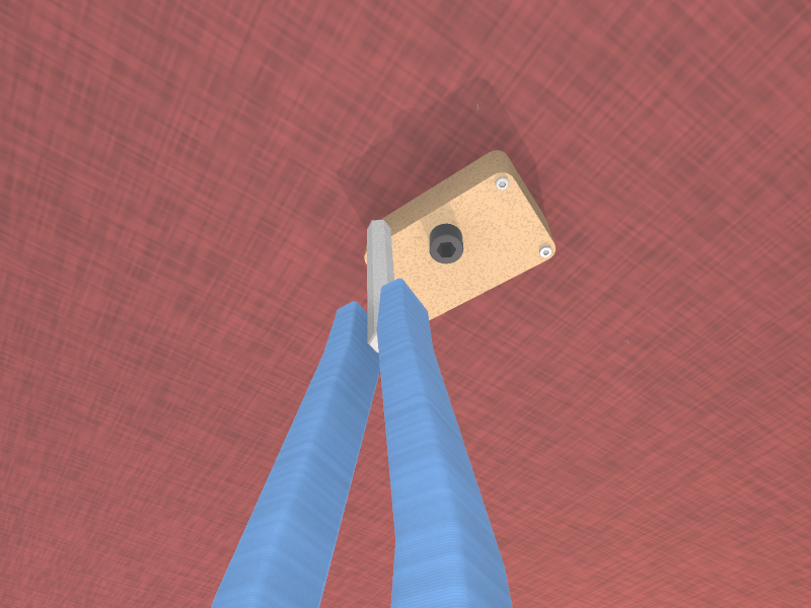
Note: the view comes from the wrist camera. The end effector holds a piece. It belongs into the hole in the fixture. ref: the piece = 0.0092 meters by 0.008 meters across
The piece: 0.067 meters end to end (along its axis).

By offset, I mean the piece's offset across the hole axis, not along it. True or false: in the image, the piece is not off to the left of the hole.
False

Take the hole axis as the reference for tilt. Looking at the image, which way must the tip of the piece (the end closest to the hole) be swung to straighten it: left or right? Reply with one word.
right

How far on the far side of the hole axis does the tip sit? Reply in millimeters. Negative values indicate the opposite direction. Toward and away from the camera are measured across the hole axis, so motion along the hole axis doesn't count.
-32.5

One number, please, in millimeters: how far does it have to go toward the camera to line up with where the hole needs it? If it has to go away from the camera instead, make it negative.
-32.5 mm

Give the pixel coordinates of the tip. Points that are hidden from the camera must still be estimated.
x=378, y=228

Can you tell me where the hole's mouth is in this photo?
x=446, y=249

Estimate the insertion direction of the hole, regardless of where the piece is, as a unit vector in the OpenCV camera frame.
[0.04, -0.61, 0.79]

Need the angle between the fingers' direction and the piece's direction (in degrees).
5.5

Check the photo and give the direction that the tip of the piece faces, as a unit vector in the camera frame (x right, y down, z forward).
[-0.06, -0.61, 0.79]

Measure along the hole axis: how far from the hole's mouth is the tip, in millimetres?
38.8 mm

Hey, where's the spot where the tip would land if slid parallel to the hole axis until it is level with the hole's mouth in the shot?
x=385, y=184

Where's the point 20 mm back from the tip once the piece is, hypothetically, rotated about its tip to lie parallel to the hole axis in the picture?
x=374, y=256
